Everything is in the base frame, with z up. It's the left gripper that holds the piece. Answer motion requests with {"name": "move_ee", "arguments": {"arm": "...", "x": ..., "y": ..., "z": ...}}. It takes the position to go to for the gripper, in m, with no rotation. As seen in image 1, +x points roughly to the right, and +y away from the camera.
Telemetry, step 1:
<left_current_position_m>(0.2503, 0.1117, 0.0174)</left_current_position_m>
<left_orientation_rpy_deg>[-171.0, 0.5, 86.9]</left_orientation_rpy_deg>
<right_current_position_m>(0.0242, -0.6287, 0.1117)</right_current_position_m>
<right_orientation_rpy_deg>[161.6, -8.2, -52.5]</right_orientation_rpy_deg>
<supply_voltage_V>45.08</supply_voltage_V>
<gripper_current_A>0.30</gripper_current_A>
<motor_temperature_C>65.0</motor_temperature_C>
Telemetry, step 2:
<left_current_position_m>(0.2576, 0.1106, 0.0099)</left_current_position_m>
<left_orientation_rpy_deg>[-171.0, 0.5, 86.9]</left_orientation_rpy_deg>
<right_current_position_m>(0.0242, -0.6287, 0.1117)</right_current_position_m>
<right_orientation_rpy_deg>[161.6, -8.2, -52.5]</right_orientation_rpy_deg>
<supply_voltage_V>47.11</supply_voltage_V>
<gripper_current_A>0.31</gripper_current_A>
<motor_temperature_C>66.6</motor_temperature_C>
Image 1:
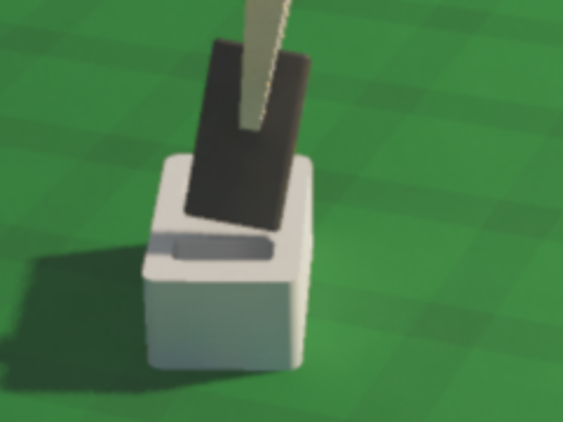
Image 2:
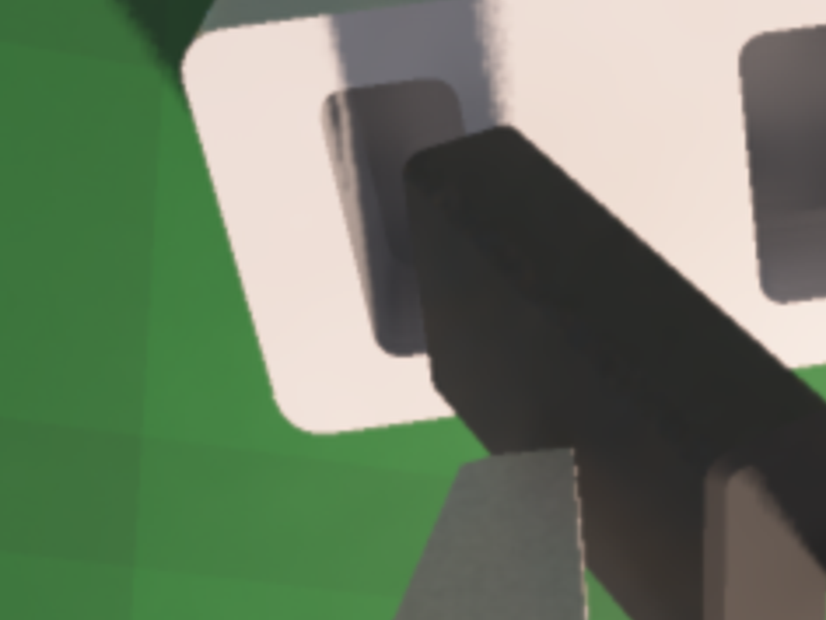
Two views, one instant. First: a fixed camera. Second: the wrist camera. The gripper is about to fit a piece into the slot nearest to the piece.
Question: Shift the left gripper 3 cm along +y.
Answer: {"name": "move_ee", "arguments": {"arm": "left", "x": 0.2576, "y": 0.1406, "z": 0.0099}}
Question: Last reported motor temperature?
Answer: 66.6 C
